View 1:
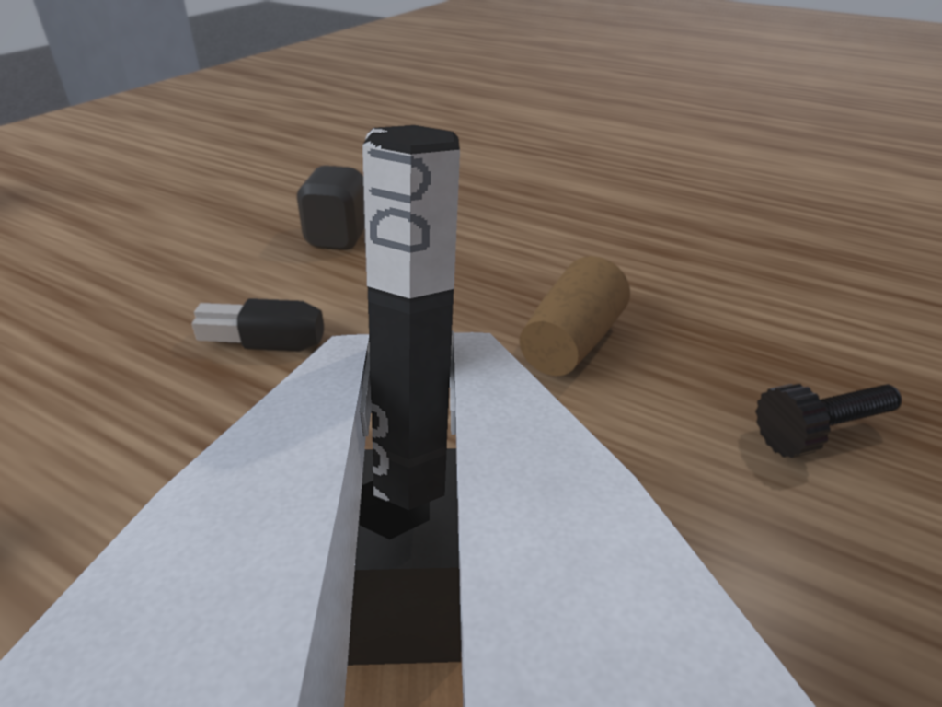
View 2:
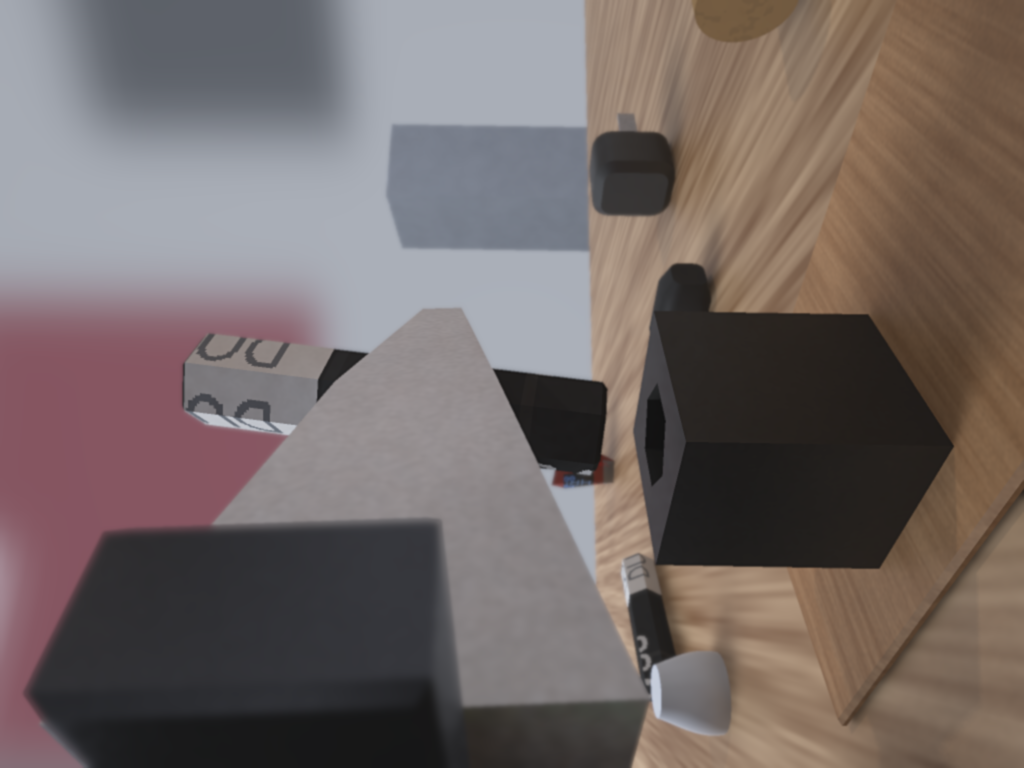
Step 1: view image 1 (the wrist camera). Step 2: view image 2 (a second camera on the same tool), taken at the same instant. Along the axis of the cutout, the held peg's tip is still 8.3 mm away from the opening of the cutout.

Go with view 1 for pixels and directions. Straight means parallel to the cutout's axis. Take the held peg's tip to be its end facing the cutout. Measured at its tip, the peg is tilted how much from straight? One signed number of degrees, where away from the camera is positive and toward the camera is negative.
-6.6°

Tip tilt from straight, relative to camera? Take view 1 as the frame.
6.6° toward the camera.

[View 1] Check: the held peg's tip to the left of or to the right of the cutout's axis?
right

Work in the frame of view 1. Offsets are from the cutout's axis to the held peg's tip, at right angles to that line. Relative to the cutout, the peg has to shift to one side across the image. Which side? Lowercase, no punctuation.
left

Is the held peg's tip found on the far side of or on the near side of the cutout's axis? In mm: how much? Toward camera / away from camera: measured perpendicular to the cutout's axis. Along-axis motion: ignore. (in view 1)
near side, 3.1 mm

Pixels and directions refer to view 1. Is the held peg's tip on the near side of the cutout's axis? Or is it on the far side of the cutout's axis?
near side

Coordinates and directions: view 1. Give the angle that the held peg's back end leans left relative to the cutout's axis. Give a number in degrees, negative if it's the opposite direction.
-2.9

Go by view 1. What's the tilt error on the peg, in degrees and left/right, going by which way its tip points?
2.9° left
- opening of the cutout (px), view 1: (392, 503)
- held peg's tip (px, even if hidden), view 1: (410, 484)
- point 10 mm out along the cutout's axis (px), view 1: (389, 466)
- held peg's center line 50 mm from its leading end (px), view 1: (412, 201)
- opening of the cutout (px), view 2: (654, 435)
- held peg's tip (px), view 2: (602, 429)
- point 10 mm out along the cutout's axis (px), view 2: (586, 434)
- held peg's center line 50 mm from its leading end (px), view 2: (258, 385)
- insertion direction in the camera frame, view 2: [1.00, 0.02, 0.00]
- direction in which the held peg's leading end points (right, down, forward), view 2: [0.99, 0.12, -0.07]
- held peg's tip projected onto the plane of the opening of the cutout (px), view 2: (661, 430)
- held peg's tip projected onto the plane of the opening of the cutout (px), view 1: (412, 515)

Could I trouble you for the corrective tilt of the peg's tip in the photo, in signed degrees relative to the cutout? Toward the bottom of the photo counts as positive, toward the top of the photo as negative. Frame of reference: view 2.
-6.4°

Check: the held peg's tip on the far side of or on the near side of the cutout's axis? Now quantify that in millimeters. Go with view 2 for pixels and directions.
near side, 4.6 mm

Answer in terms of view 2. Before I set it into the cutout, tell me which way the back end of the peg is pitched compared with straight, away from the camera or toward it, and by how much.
Away from the camera by 3.3°

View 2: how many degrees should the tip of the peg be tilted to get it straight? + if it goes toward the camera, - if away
-3.3°
